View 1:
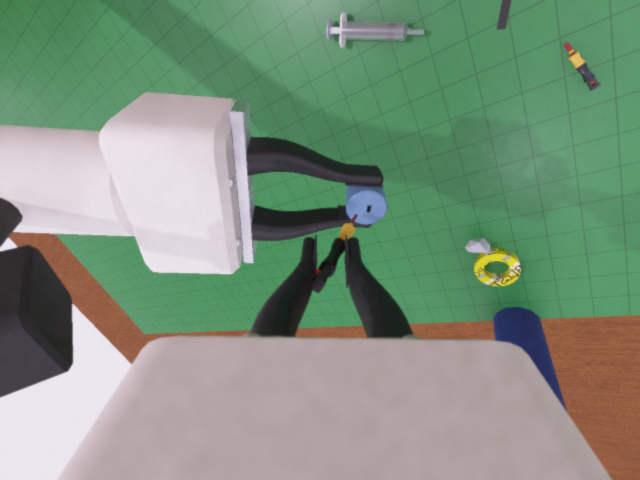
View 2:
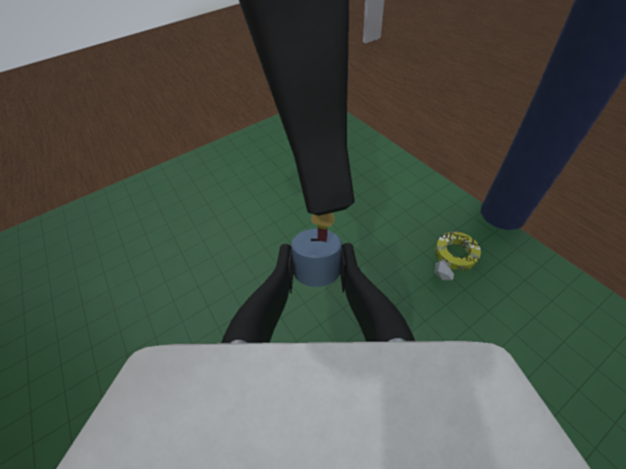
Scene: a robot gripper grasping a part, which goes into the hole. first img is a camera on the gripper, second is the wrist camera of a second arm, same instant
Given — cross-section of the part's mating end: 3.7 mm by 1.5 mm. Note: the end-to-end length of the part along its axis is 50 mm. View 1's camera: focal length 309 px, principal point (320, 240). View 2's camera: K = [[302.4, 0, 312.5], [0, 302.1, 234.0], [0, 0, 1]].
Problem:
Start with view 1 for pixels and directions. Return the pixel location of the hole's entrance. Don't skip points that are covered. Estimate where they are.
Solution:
(368, 208)

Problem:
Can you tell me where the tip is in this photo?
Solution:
(355, 216)

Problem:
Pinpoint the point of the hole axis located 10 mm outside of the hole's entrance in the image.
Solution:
(370, 220)

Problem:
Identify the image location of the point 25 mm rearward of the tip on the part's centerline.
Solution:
(338, 246)

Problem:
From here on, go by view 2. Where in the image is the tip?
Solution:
(322, 240)

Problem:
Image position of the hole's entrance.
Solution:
(315, 239)

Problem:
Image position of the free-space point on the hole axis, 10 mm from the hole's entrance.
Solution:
(315, 219)

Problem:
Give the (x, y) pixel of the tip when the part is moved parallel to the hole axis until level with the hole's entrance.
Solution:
(322, 249)

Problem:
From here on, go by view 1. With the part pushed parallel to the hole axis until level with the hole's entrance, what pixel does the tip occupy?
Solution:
(354, 211)

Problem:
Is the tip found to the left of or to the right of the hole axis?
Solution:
left

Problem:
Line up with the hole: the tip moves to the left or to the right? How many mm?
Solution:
right, 7 mm

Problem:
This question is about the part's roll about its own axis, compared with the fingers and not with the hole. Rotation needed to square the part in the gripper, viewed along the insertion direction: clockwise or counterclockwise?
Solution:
Counterclockwise

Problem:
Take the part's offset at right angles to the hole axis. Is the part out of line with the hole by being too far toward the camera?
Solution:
No

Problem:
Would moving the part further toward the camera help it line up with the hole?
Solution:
Yes

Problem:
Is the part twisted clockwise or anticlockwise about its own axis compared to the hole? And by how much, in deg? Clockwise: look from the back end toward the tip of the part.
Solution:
Hard to tell from this view: somewhere between 38° clockwise and 5° clockwise. A closer look or another angle would help.

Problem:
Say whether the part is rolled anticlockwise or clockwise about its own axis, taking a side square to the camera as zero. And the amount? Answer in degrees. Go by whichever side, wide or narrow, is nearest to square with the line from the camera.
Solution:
Can't tell exactly from this view: somewhere between 8° clockwise and 31° anticlockwise. I'd look again from closer, or from another side.

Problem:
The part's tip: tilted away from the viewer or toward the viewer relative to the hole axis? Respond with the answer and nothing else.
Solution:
away

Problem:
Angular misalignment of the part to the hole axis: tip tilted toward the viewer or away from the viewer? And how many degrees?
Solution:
away, 5°

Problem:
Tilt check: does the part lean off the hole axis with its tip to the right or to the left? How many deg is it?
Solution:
right, 18°

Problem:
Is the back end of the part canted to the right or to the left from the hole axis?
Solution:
left
